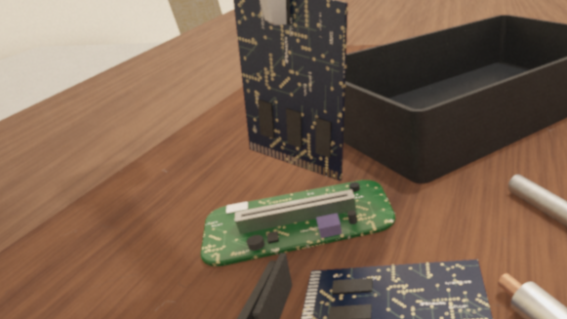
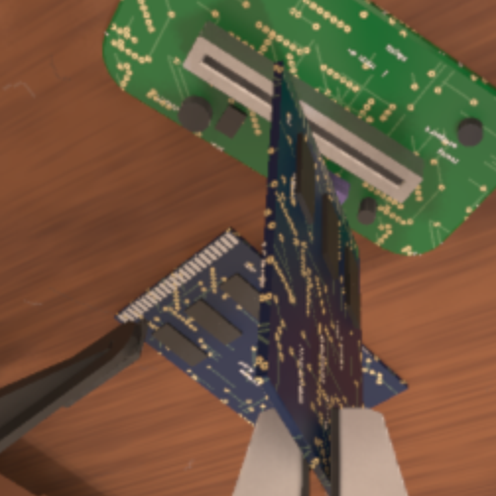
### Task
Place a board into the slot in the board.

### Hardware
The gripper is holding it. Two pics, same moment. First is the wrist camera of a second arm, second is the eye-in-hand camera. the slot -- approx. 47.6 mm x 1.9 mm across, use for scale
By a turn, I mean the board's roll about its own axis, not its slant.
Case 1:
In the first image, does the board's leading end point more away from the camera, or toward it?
away

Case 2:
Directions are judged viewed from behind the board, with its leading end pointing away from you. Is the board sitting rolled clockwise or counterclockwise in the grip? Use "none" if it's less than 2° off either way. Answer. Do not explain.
counterclockwise

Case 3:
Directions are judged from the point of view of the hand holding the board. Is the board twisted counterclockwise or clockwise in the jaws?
counterclockwise
